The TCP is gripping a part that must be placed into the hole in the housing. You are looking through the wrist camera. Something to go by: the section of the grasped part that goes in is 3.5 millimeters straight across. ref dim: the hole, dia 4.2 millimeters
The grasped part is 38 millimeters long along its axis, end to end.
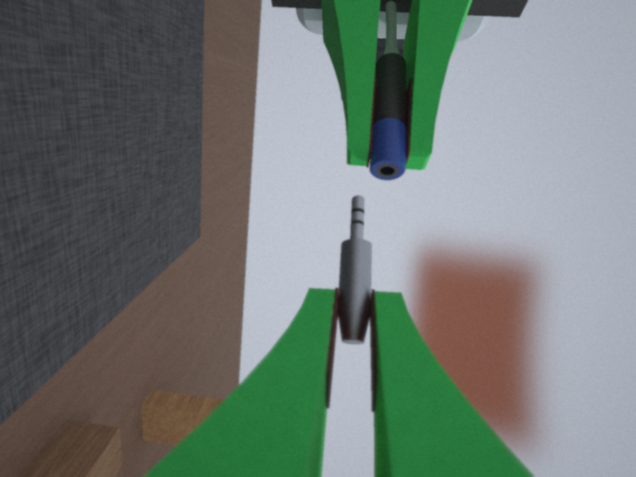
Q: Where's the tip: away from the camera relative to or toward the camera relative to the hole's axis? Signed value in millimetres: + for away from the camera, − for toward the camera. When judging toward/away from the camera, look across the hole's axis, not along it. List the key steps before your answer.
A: Tip at (358, 197), hole at (387, 170)
Gap along the axis ≈ 10.5 mm
Pushed straight in, it lands at (360, 166)
Its miss has a component of 4.0 px toward the camera
Scale that way ≈ 2.19 px/mm
Offset = 4.0 / 2.19 = 1.8 mm
Final answer: -1.8
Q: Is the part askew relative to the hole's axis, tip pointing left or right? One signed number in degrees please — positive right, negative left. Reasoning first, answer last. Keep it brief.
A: Tip at (358, 197)
30 mm back along its center line: (354, 306)
If it were straight, that would be at (350, 305)
The difference has a component of 3.7 px right
At about 4.28 px/mm, that's 3.7 / 4.28 = 0.9 mm
Its rear end leans asin(0.9 / 30) = 2° that way, so its tip points left
Final answer: -2
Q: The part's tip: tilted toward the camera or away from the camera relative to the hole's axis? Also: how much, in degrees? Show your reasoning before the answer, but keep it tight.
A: If it were straight, the part would be seen about 57° from end-on
It's seen about 59° from end-on
Its rear end leans 59 - 57 = 2° away from the camera, so its tip points toward the camera
Final answer: 2 degrees toward
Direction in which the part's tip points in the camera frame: [0.07, -0.90, 0.43]
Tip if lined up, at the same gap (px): (386, 202)
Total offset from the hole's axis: 7.7 mm
